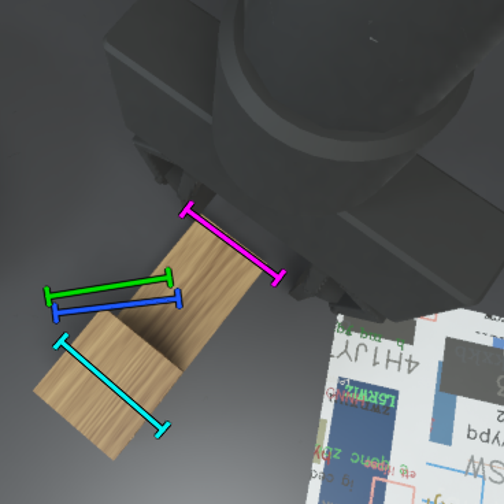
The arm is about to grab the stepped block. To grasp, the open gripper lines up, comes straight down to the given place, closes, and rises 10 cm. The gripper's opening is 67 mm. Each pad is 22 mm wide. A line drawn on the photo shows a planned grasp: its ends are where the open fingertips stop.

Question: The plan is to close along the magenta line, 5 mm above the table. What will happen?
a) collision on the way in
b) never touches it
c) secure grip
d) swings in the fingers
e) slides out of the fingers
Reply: c
